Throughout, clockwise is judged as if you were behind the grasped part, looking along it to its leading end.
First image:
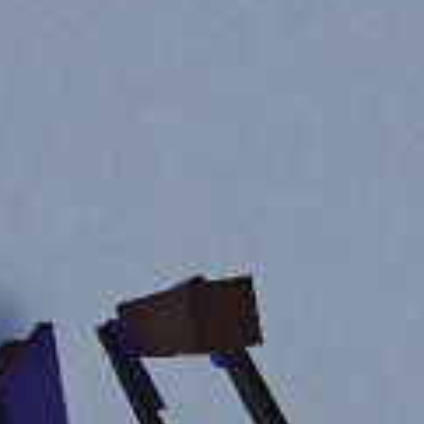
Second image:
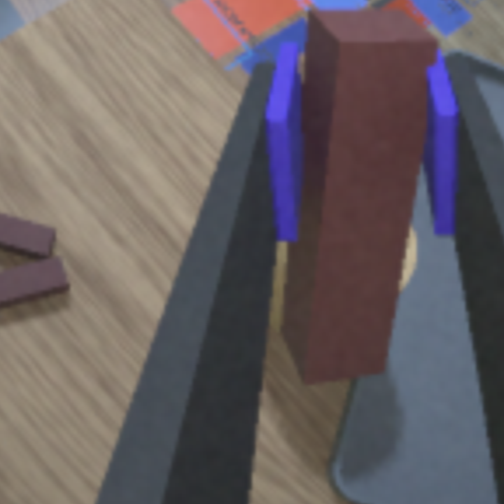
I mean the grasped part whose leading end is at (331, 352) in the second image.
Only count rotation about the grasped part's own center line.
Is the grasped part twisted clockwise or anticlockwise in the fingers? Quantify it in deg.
20° anticlockwise
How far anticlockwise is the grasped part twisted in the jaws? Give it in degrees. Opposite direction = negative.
+20
